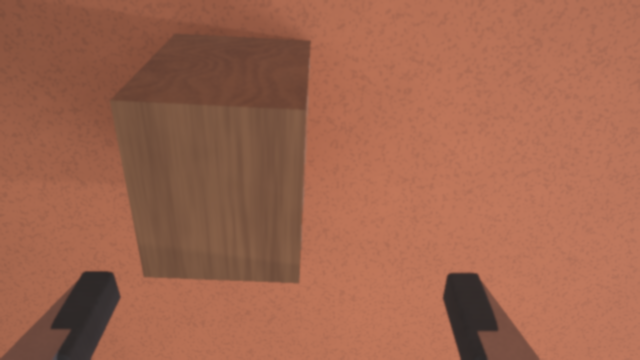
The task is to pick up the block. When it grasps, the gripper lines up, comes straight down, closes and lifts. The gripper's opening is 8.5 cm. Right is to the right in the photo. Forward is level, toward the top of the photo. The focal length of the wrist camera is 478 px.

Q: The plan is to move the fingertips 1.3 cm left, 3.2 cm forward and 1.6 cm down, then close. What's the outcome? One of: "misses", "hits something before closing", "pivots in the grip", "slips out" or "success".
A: success

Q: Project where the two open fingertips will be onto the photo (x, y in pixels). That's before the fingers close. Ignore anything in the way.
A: [62, 145] and [397, 147]

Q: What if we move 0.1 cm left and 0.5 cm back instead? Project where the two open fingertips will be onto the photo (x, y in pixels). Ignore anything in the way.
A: [119, 299] and [438, 300]

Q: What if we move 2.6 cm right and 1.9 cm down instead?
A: [230, 238] and [519, 239]

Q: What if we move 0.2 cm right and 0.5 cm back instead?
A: [131, 298] and [450, 300]
